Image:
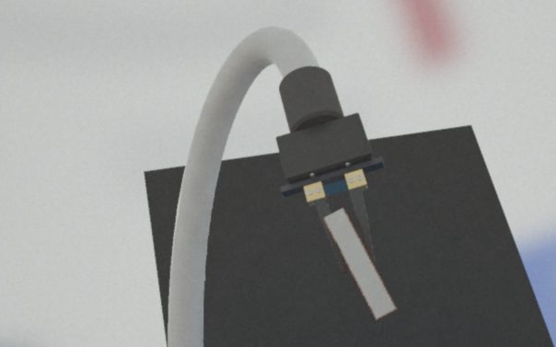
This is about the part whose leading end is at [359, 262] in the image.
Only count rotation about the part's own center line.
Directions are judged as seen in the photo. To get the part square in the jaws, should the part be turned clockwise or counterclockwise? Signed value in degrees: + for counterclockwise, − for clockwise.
-11.1

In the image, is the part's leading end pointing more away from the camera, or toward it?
toward
